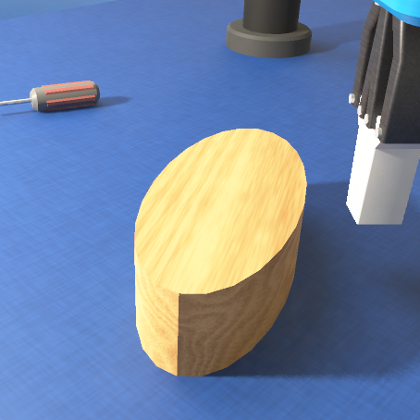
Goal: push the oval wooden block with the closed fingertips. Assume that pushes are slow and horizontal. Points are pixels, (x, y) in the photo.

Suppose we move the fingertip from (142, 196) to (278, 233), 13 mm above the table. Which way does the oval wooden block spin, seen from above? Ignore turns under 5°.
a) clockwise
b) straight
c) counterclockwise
a
